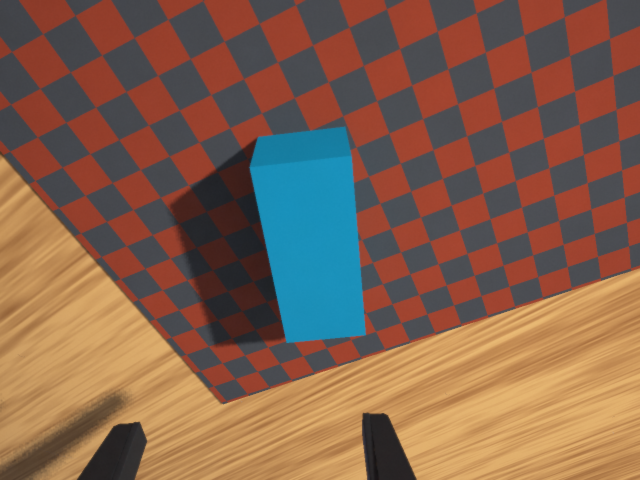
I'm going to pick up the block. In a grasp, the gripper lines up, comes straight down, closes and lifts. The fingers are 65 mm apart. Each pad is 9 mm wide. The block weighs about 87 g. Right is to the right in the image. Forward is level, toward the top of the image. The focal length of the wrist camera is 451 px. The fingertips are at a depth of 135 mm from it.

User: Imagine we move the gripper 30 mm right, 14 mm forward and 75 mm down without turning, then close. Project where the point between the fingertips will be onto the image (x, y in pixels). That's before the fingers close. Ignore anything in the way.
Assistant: [339, 248]

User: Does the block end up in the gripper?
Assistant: Yes

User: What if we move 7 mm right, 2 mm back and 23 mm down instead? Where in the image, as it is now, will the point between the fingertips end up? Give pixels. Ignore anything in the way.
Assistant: [282, 371]

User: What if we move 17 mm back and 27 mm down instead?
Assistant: [264, 391]

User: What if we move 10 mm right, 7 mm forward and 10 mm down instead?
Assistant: [287, 382]

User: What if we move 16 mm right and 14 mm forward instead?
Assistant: [306, 395]

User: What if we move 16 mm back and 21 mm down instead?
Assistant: [262, 401]

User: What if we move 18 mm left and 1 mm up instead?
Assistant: [192, 430]
